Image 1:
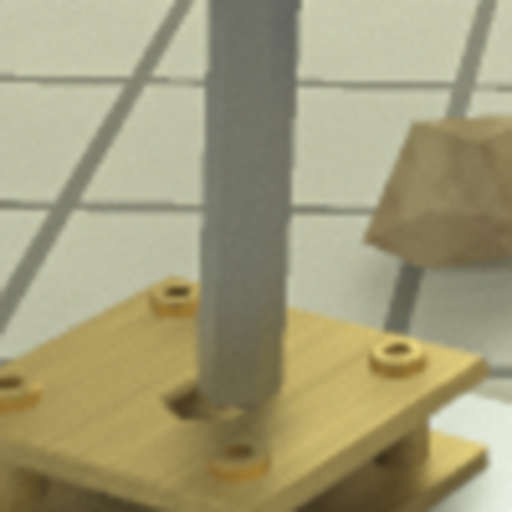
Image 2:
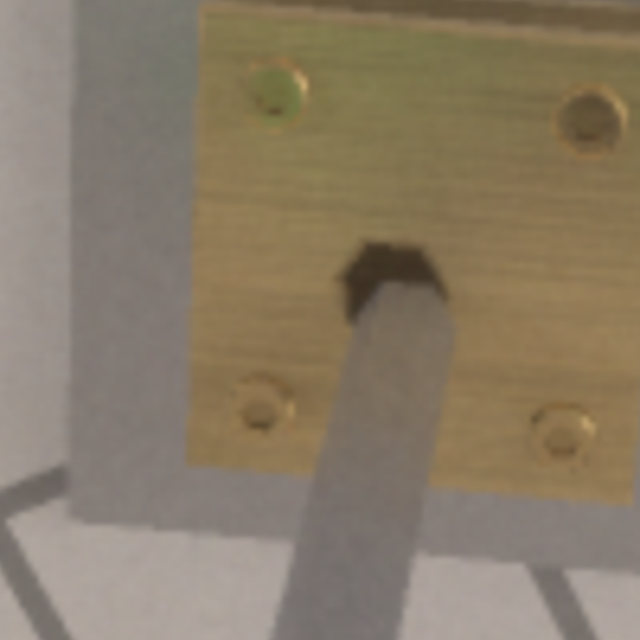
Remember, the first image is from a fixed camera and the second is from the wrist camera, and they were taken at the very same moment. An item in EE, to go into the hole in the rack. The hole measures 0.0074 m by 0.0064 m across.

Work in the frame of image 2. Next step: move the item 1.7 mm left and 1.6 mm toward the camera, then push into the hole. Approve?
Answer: No. Tilt the item's tail end 6.7 degrees toward the camera, pivoting on its tip. Then make that move, and push it straight in.
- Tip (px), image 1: [239, 391]
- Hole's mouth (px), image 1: [211, 398]
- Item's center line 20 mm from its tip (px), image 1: [247, 177]
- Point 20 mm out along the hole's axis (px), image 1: [197, 175]
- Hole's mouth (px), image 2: [390, 290]
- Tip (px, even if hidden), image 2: [407, 319]
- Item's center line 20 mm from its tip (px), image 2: [372, 472]
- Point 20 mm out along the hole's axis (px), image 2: [358, 408]
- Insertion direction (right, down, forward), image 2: [0.07, -0.33, 0.94]
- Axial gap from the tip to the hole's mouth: 0.5 mm
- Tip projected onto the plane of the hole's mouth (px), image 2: [407, 317]
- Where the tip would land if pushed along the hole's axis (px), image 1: [239, 397]
